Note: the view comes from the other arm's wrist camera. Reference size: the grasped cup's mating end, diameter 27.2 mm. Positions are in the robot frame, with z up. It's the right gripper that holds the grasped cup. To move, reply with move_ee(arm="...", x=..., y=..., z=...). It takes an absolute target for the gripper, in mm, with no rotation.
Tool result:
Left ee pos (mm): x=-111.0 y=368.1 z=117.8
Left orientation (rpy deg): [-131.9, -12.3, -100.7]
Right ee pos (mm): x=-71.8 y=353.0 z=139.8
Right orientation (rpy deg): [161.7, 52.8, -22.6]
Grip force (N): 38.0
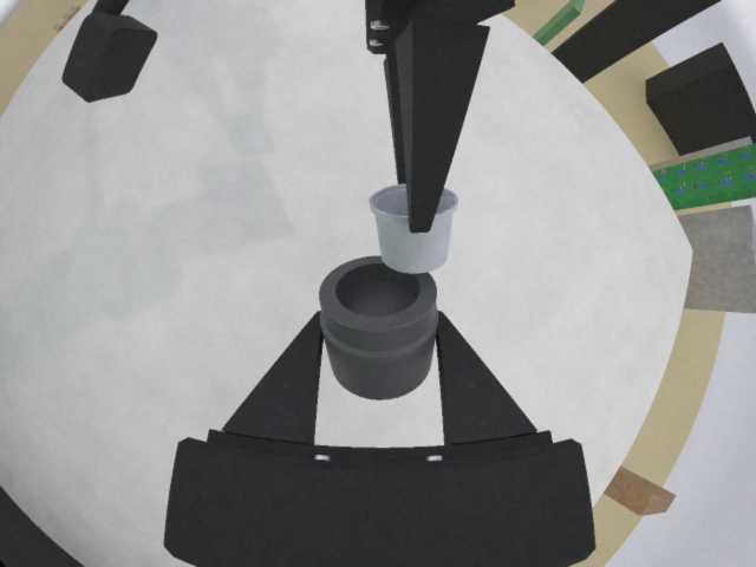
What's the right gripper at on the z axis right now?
139.8
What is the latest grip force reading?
38.0 N
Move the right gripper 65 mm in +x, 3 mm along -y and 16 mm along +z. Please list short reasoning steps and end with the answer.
Now at x=-71.8 y=353.0 z=139.8
Move by x=65.0 y=-3.0 z=16.0
x: -71.8 + 65.0 = -6.8
y: 353.0 - 3.0 = 350.0
z: 139.8 + 16.0 = 155.8
=> move_ee(arm="right", x=-6.8, y=350.0, z=155.8)
